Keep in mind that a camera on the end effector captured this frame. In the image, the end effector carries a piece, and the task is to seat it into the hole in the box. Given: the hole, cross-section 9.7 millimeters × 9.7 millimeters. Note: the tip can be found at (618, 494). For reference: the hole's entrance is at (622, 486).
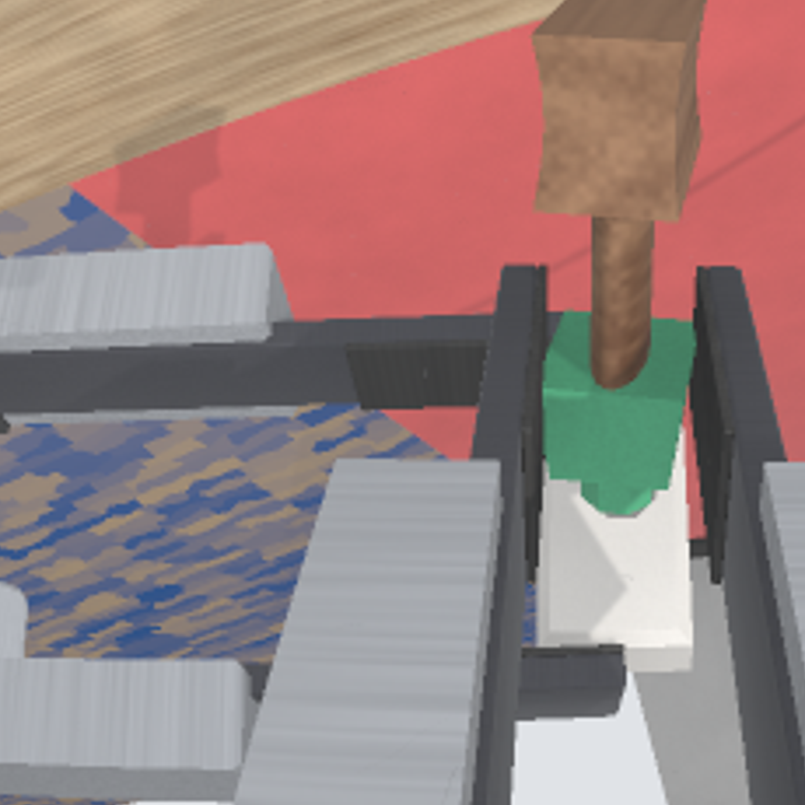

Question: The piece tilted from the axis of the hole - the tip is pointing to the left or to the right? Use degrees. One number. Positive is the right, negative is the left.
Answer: -4
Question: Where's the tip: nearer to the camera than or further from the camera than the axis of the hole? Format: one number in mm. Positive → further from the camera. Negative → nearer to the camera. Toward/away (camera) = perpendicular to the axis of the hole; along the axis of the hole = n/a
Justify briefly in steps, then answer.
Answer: Tip at (618, 494), hole at (622, 486)
Gap along the axis ≈ 7.0 mm
Pushed straight in, it lands at (619, 513)
Its miss has a component of 26.5 px nearer to the camera
Scale that way ≈ 6.44 px/mm
Offset = 26.5 / 6.44 = 4.1 mm
Answer: -4.1
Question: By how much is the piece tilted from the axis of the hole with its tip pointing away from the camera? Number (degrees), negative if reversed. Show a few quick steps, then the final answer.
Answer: Tip at (618, 494)
50 mm back along its center line: (625, 144)
If it were straight, that would be at (602, 296)
The difference has a component of 188.9 px further from the camera
At about 7.44 px/mm, that's 188.9 / 7.44 = 25.4 mm
Its rear end leans asin(25.4 / 50) = 31° that way, so its tip points nearer to the camera
Answer: -31
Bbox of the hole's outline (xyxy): [588, 455, 656, 518]
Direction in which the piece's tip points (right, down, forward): [-0.02, 0.85, 0.52]
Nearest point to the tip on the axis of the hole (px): (620, 466)
